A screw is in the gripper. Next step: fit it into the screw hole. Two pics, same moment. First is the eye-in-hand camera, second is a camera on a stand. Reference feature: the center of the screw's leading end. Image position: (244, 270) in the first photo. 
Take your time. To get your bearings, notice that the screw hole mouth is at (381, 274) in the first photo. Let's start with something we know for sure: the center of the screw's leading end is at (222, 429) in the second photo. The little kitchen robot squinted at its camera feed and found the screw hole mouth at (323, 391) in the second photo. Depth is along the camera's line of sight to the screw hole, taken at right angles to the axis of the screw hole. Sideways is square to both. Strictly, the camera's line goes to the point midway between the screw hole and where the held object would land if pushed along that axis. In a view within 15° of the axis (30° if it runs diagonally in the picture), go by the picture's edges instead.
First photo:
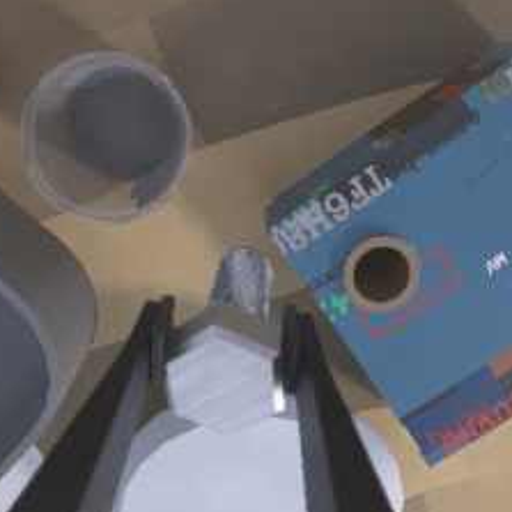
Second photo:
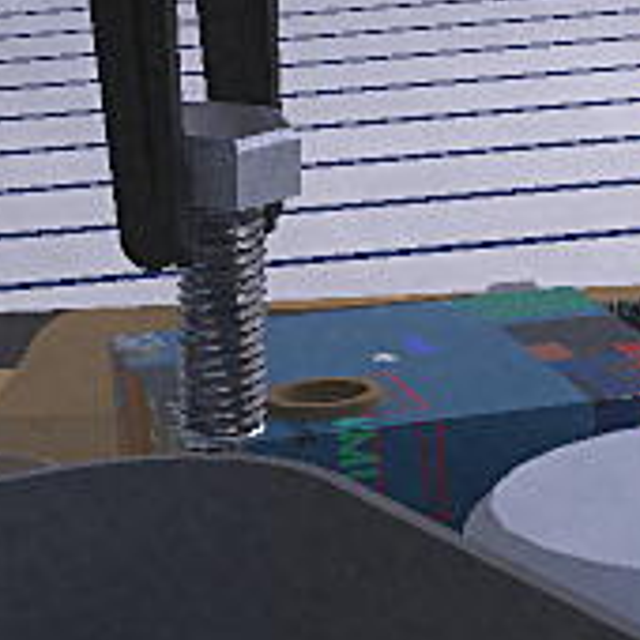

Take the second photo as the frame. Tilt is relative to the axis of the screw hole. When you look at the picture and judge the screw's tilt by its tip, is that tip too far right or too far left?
The tip is too far left.

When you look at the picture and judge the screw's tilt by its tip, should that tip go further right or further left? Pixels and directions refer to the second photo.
The tip should go further right.

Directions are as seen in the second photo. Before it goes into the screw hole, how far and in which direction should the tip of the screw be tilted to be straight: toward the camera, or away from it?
7° toward the camera

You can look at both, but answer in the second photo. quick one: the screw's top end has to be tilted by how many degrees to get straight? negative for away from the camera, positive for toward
-7°

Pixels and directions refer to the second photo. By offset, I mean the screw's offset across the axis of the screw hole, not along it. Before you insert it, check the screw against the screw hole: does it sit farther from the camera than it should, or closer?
Closer

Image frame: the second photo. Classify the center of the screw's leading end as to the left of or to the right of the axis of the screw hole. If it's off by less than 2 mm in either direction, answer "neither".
Left

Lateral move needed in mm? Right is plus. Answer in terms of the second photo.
14.4 mm

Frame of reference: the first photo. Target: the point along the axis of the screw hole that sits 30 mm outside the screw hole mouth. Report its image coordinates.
(413, 329)

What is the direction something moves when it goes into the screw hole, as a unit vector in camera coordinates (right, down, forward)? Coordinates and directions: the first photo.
[0.13, -0.33, 0.93]

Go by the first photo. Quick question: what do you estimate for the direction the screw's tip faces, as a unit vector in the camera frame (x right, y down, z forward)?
[0.20, -0.44, 0.88]

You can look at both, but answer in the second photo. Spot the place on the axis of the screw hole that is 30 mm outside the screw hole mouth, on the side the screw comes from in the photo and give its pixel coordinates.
(308, 184)

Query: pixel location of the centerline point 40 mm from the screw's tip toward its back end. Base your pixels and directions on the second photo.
(221, 142)

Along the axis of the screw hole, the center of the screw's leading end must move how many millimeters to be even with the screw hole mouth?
2.5 mm

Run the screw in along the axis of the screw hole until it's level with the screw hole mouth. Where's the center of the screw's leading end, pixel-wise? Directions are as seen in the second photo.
(223, 446)

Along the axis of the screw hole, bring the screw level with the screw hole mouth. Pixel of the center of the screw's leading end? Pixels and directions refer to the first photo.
(244, 267)
